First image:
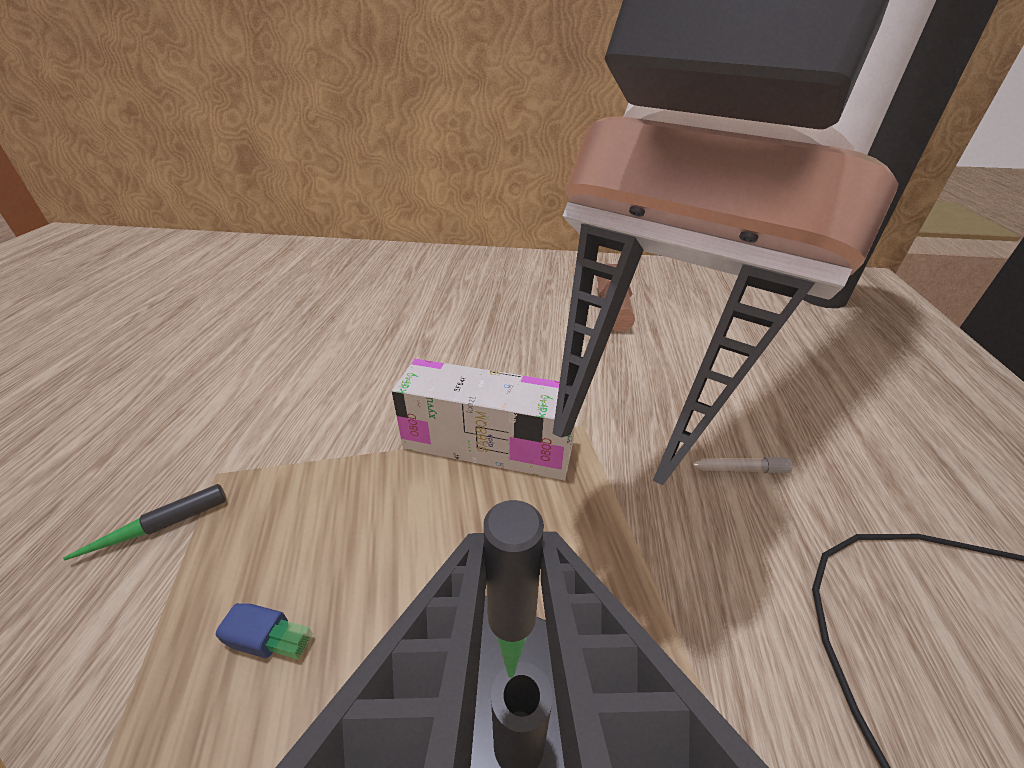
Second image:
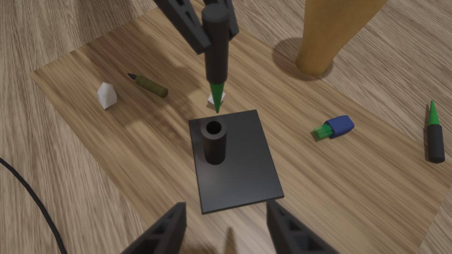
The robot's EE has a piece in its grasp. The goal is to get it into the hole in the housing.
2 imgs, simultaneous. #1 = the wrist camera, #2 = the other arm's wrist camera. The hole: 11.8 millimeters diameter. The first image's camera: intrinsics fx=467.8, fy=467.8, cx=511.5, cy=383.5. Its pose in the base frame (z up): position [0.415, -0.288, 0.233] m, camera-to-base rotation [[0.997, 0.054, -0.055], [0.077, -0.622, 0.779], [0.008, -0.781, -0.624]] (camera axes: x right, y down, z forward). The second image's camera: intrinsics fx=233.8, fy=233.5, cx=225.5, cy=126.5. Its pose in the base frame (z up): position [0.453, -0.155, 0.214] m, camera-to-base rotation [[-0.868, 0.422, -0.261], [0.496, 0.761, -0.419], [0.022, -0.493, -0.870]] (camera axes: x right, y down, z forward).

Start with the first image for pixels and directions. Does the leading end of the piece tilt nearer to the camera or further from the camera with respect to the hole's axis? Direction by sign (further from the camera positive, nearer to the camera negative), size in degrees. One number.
0

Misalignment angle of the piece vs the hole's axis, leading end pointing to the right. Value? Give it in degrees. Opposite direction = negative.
0

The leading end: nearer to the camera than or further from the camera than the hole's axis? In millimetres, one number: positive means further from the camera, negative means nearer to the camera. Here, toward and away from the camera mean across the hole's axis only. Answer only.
-0.5

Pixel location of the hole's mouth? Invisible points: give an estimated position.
[521, 695]

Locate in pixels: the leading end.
[511, 674]

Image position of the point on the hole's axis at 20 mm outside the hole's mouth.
[523, 670]

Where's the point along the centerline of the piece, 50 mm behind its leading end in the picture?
[512, 588]

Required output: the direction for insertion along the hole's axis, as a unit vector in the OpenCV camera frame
[-0.01, 0.78, 0.62]

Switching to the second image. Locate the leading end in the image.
[217, 112]

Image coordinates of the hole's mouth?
[213, 127]

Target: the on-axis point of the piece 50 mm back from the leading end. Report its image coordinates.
[216, 58]

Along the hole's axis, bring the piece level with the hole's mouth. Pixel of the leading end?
[217, 125]

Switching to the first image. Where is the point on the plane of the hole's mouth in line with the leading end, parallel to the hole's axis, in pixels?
[510, 696]
